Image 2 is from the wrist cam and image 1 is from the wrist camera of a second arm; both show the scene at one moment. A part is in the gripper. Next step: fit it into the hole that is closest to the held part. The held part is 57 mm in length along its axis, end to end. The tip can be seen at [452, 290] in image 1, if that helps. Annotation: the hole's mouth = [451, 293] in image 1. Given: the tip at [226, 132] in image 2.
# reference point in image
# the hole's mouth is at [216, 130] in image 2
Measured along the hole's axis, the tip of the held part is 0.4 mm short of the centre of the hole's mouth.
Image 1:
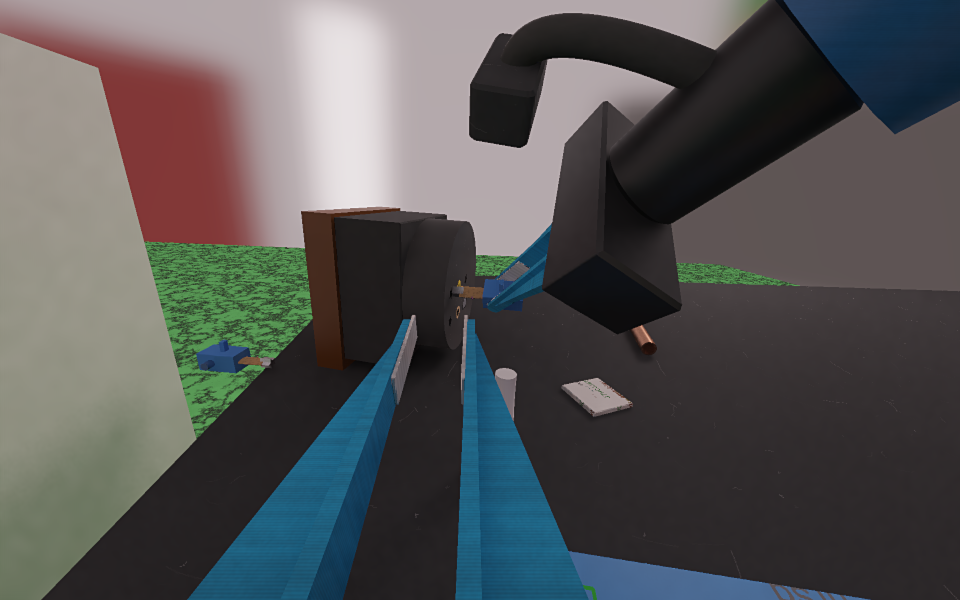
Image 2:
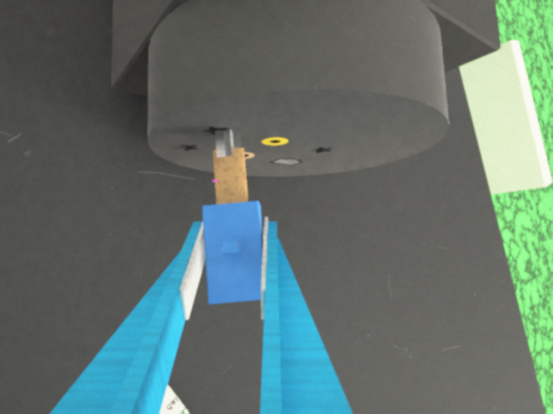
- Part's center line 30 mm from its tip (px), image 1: [489, 293]
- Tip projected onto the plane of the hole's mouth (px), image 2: [226, 131]
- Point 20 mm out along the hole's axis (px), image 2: [217, 188]

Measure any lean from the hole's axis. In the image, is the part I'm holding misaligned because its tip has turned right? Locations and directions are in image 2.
No

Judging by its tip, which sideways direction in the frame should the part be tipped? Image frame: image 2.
Right

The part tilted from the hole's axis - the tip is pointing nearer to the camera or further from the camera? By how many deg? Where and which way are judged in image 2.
Nearer, 1°

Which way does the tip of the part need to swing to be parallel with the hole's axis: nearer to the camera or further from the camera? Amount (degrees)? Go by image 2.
Further, 1°
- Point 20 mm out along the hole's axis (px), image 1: [475, 296]
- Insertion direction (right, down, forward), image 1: [-0.98, -0.12, 0.18]

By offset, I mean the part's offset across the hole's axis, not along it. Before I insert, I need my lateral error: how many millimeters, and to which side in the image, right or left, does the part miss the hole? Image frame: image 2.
4 mm, right

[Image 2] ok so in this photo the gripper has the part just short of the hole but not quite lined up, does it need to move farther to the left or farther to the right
farther to the left
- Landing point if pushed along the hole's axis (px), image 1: [452, 290]
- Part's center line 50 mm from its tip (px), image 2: [238, 277]

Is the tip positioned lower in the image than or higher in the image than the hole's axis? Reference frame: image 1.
Higher

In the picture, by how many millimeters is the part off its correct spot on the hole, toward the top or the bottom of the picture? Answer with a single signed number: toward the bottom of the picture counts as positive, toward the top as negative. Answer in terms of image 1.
-2 mm

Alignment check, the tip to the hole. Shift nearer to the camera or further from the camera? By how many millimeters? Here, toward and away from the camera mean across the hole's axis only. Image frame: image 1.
Nearer, 2 mm

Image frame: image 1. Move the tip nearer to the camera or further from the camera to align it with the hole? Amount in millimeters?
Nearer, 2 mm
